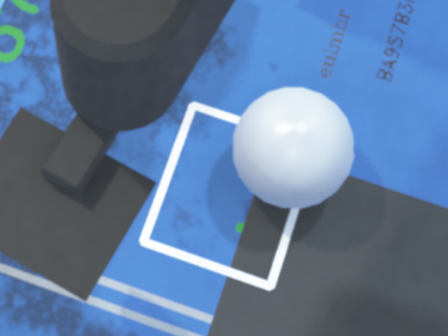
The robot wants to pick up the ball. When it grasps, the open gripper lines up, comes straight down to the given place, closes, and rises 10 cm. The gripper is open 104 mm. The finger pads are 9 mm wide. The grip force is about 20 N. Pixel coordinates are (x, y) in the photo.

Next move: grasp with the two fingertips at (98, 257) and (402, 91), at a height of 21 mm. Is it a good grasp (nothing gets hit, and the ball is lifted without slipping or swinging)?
Yes.
